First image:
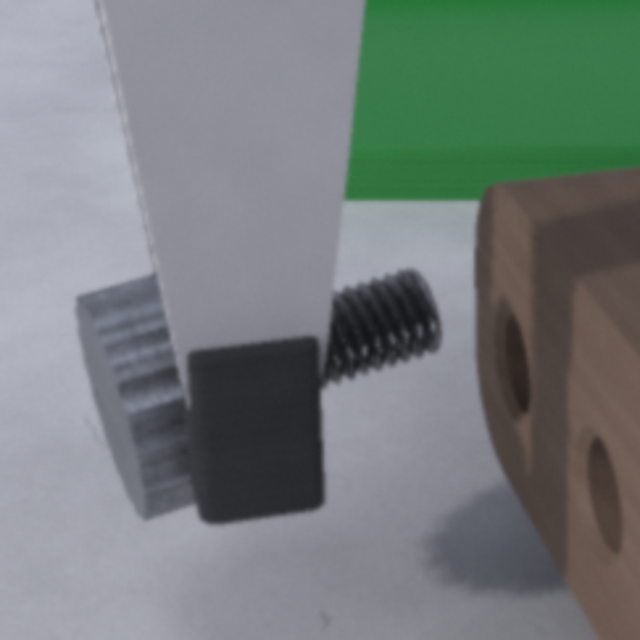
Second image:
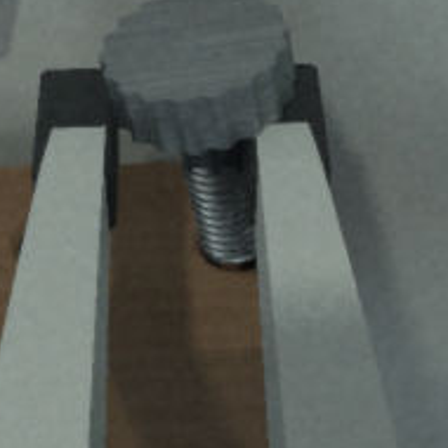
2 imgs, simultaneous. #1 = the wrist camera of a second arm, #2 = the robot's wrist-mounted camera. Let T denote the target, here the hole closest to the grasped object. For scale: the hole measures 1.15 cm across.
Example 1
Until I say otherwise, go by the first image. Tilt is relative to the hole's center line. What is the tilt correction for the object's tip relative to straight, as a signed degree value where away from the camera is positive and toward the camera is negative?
-5°
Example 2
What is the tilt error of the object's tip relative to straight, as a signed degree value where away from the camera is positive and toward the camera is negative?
+5°
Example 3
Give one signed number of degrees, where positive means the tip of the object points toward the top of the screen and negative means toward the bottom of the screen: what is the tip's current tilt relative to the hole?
10
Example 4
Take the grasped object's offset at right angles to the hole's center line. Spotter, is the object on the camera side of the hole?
Yes
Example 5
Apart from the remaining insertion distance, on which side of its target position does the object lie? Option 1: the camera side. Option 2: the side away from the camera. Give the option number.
1
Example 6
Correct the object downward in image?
Yes
